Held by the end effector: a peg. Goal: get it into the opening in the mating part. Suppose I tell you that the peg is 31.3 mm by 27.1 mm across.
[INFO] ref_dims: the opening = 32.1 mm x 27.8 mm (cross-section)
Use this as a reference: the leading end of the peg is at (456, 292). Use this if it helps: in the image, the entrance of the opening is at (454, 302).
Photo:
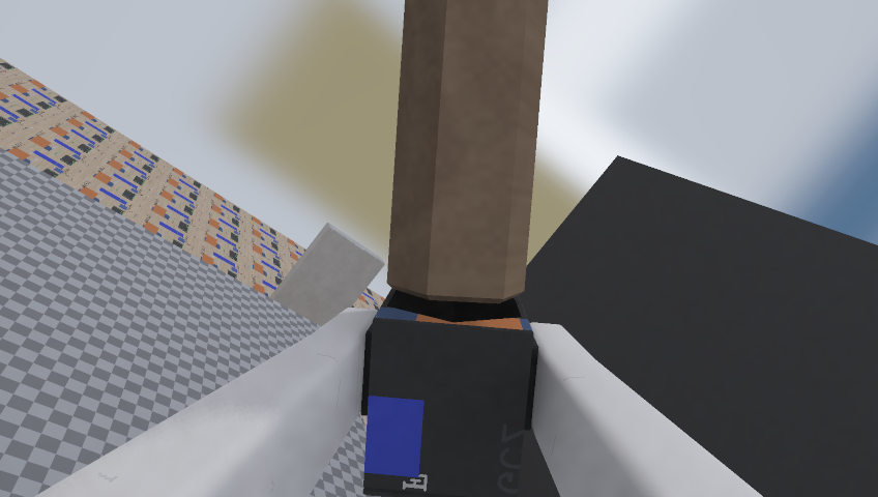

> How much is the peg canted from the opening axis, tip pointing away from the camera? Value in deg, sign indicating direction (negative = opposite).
-4

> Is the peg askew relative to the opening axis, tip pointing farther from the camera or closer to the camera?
closer

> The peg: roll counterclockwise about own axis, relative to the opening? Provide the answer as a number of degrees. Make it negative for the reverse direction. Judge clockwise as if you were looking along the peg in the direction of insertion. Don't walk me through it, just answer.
-22

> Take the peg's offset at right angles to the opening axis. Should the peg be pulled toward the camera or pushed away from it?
pulled

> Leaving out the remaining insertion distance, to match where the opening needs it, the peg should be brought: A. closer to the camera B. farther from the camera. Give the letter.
A

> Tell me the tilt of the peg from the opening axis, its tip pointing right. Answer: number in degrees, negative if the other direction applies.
0

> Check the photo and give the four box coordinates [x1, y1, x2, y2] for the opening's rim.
[388, 286, 520, 321]

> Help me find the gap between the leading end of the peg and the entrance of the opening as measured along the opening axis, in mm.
1.6 mm

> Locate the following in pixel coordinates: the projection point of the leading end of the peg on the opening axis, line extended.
(455, 295)

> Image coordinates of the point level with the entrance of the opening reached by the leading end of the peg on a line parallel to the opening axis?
(455, 298)

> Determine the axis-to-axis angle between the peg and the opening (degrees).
4°
